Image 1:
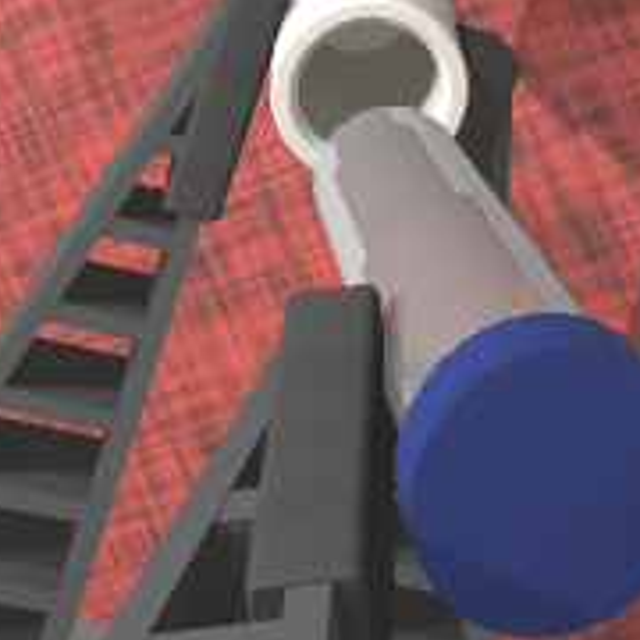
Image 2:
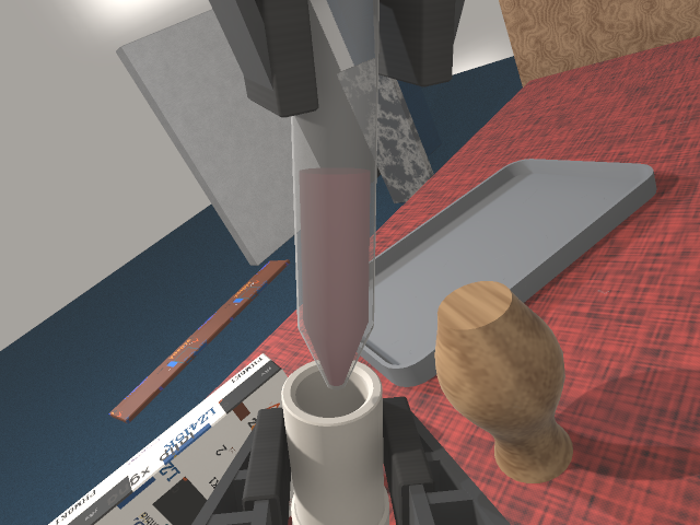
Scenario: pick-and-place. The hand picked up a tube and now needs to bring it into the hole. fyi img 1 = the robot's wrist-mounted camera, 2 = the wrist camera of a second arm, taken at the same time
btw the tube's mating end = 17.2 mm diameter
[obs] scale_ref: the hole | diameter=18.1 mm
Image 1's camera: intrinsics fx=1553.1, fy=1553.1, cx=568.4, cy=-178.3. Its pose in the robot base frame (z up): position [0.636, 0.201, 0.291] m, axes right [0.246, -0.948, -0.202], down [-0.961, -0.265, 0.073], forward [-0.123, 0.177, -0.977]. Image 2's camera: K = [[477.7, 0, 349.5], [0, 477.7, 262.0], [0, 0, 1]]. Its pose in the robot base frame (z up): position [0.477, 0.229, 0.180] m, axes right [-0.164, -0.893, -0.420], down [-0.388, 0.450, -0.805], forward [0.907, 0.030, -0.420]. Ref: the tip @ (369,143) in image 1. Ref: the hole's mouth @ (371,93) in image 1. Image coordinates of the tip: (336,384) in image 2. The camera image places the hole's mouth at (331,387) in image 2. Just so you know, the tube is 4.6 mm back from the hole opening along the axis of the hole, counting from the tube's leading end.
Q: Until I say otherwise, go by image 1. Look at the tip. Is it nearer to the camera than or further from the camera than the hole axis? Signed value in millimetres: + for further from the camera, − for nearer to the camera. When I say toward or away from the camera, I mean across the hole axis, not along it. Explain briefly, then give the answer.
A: Image 1: tip at (369,143), hole at (371,93)
Image 2: tip at (336,384), hole at (331,387)
Let g be the gap along the axis, d the offset away from image 1's camera, and s the offset to the right in image 1
s ≈ -0.8 mm
In image 1 it looks 6.0 mm out along the axis: 0.37 g + 0.93 d + 0.01 s = 6.0
In image 2 it looks 0.5 mm out along the axis: 0.76 g - 0.59 d + 0.26 s = 0.5
Solving: g = 4.5 mm, d = 4.7 mm
Answer: +4.7
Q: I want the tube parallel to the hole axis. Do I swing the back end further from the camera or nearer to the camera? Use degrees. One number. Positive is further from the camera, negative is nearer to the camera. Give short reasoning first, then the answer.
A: Tip at (369,143)
50 mm back along its center line: (447,287)
If it were straight, that would be at (392,362)
The difference has a component of 61.3 px nearer to the camera
At about 9.76 px/mm, that's 61.3 / 9.76 = 6.3 mm
Its back end leans asin(6.3 / 50) = 7° that way, so its tip points further from the camera
Answer: +7
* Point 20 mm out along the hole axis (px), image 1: (378,159)
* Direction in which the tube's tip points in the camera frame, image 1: [-0.27, -0.07, 0.96]
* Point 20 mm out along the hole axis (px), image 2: (326,318)
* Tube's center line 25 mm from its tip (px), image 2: (335,283)
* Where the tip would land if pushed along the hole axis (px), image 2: (337,400)
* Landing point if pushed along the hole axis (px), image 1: (368,128)
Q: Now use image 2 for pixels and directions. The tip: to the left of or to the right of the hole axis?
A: Right
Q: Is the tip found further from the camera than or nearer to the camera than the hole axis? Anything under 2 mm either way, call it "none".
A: Nearer
